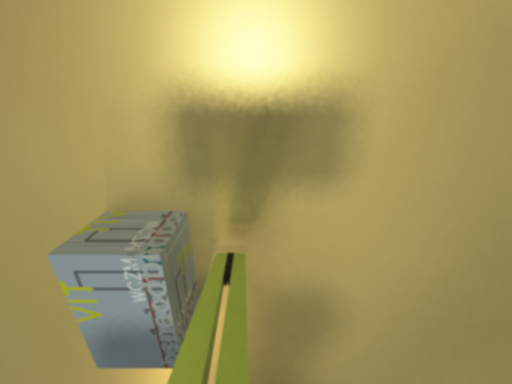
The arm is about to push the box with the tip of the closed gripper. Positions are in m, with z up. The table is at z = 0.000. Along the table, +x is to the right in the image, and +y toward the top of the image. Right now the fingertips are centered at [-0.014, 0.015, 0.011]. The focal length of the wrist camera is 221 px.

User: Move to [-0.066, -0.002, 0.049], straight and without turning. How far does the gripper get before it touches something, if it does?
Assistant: About 0.019 m

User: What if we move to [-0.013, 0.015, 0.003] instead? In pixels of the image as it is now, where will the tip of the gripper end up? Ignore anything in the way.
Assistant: [234, 247]
